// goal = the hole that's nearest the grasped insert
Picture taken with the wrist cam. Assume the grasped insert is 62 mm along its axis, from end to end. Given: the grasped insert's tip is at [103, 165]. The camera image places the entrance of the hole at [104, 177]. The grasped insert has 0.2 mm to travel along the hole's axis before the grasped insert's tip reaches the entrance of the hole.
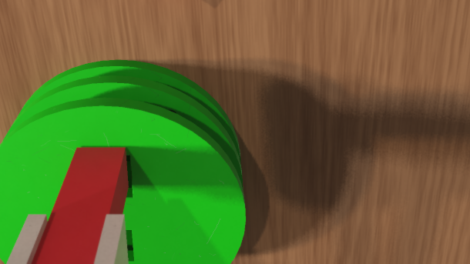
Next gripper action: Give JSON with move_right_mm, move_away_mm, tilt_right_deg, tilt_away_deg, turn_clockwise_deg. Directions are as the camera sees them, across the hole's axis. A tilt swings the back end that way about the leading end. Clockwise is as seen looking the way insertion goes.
{"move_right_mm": 1.4, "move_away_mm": 4.5, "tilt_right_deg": 0, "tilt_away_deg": 0, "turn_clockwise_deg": 0}
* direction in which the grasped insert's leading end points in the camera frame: [0.00, -0.42, 0.91]
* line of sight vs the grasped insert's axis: 38°
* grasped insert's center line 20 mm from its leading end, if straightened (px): [91, 207]
